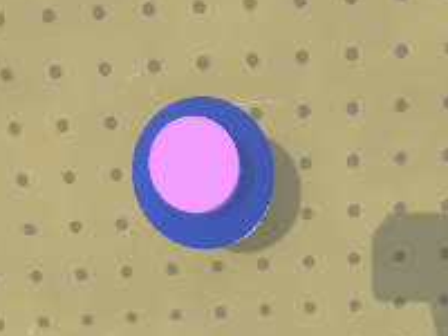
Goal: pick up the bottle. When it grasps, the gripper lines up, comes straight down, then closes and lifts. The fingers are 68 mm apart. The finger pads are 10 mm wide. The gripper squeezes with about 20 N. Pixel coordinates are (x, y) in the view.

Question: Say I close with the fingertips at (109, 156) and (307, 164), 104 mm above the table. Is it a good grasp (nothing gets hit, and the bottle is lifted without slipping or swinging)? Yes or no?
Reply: Yes
